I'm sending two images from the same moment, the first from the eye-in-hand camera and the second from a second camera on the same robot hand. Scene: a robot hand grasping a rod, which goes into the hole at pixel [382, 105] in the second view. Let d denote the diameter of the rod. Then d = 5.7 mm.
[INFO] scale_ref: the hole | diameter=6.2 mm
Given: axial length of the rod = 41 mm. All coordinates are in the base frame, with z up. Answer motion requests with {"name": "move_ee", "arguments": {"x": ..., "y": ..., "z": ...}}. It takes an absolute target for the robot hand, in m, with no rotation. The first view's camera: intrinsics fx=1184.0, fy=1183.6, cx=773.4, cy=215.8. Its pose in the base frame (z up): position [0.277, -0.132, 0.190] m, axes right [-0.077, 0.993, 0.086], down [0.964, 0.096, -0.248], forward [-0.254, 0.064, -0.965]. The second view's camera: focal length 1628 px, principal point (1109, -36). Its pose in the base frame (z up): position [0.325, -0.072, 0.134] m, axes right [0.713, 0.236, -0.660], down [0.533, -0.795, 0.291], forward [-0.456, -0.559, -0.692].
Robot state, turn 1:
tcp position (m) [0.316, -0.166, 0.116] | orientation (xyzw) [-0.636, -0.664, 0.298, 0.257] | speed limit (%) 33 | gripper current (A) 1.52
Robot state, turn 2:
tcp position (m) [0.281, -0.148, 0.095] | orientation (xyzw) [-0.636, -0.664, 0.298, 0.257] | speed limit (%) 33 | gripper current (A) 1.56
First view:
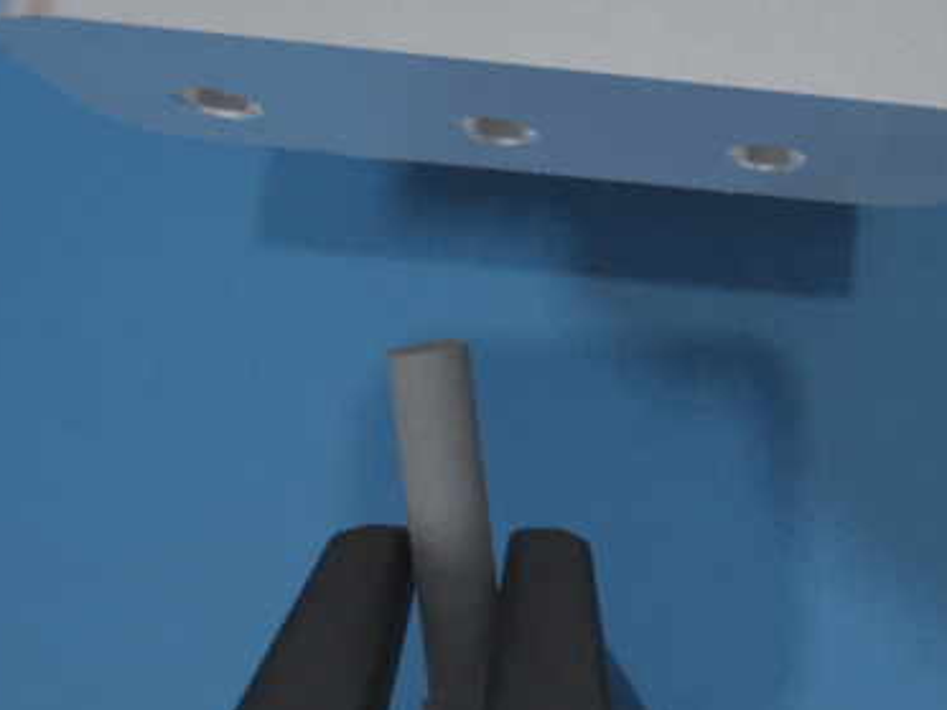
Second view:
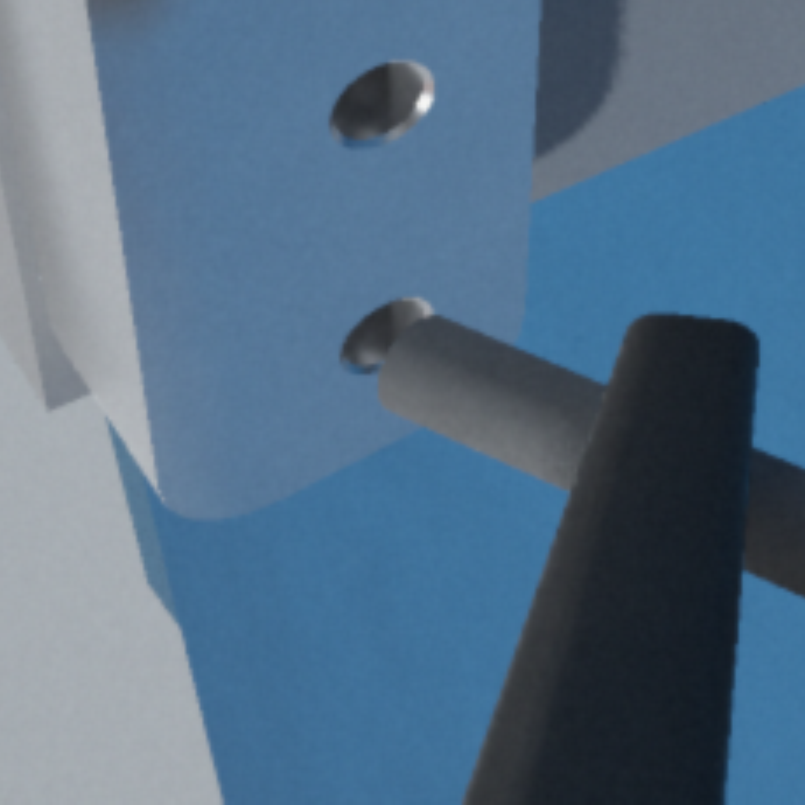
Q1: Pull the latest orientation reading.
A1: [-0.636, -0.664, 0.298, 0.257]
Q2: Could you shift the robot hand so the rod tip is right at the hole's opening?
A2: {"name": "move_ee", "arguments": {"x": 0.262, "y": -0.147, "z": 0.087}}
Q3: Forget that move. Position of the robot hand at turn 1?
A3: [0.316, -0.166, 0.116]
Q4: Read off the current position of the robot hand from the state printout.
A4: [0.281, -0.148, 0.095]
